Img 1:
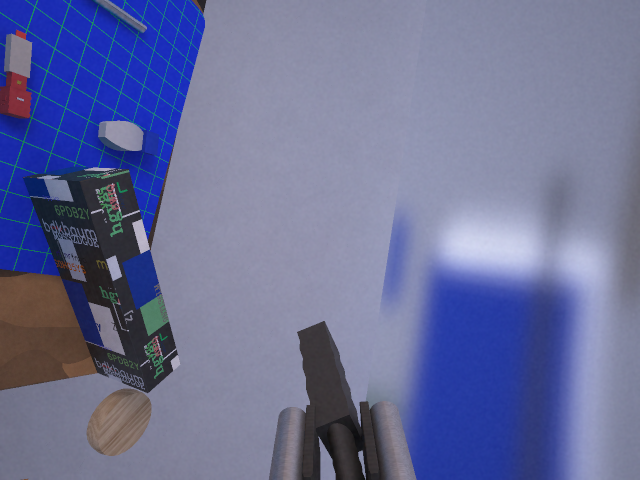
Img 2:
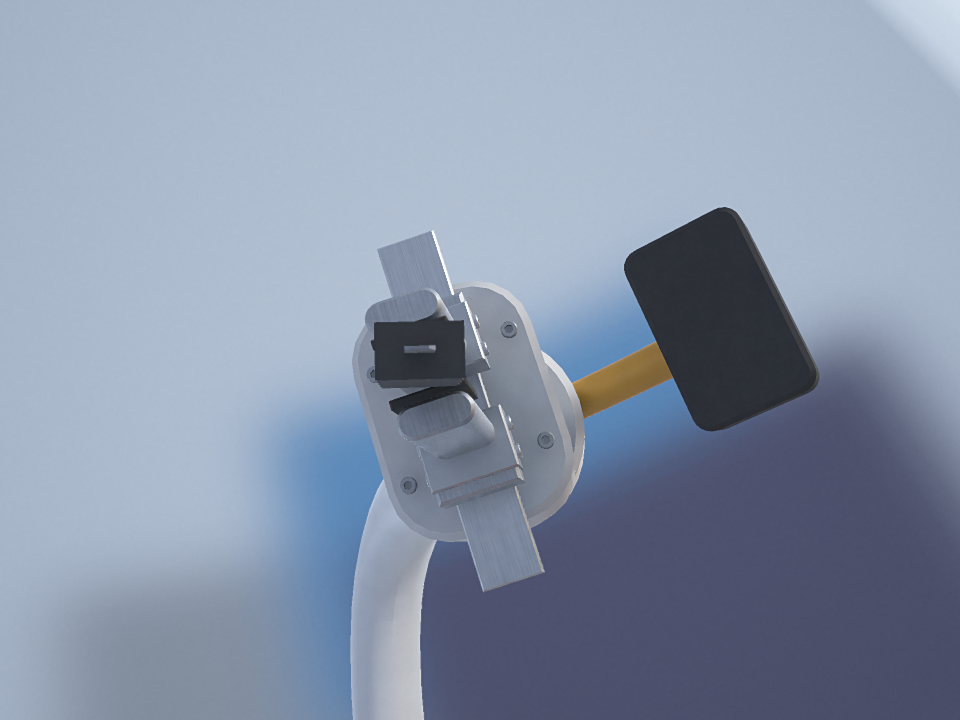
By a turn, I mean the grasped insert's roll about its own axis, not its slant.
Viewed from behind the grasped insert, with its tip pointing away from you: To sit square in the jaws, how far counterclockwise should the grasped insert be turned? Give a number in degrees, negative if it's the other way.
-15
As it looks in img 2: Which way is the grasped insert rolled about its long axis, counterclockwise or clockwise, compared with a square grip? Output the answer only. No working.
clockwise
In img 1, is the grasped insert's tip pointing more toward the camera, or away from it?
away
